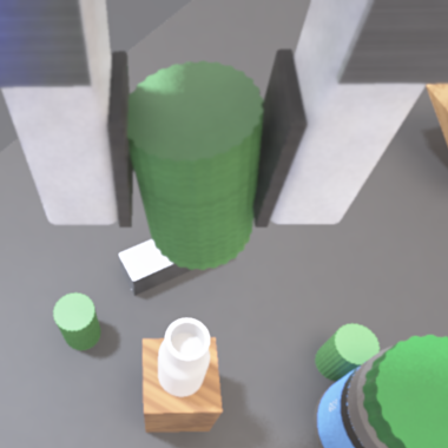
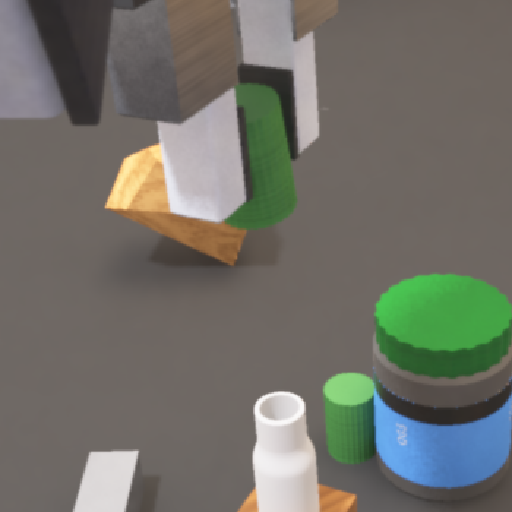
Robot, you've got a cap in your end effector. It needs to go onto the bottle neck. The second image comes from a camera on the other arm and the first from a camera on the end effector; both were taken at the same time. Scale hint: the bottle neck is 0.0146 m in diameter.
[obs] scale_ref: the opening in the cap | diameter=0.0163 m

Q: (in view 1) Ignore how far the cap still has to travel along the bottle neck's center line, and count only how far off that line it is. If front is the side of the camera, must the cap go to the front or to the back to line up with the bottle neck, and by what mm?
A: To the back, 1.1 mm.
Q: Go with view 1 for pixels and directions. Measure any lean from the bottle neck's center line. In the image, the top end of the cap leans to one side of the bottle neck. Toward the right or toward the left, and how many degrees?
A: Toward the left, 8°
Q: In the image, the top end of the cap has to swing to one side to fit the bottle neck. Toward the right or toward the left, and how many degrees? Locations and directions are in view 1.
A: Toward the right, 8°
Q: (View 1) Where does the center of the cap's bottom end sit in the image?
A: [200, 225]
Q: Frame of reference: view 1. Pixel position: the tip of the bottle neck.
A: [187, 338]
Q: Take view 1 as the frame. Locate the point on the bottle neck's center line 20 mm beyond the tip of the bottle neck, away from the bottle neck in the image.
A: [192, 315]
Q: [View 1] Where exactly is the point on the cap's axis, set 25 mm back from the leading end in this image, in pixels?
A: [192, 132]
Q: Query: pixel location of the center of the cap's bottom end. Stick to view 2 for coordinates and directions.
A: [258, 205]
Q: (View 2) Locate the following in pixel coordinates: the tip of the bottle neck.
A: [279, 407]
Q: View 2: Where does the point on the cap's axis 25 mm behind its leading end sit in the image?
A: [240, 121]
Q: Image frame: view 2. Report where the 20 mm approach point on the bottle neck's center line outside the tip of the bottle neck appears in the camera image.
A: [274, 352]
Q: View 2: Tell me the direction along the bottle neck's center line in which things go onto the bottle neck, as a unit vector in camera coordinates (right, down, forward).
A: [0.07, 0.86, 0.51]
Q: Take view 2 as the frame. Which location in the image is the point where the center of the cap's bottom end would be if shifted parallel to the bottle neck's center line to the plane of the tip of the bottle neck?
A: [278, 412]
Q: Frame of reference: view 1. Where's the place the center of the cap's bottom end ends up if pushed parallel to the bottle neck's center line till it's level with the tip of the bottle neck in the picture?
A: [182, 340]
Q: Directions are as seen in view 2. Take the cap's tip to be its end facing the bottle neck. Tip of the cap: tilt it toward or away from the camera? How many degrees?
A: Toward, 6°
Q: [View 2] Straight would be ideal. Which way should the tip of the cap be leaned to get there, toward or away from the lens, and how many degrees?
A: Toward the lens, 6°
